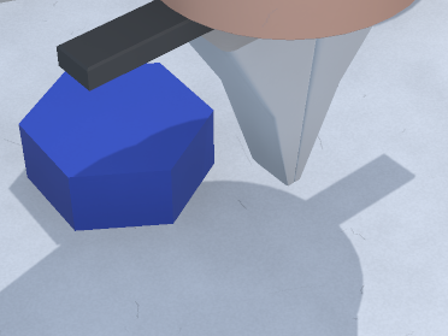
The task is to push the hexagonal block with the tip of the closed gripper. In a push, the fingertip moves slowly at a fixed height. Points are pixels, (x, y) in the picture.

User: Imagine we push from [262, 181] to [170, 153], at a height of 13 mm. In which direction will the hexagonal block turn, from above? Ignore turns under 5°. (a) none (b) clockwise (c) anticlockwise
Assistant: a

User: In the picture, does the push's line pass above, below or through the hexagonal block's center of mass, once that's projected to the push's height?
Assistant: Through it
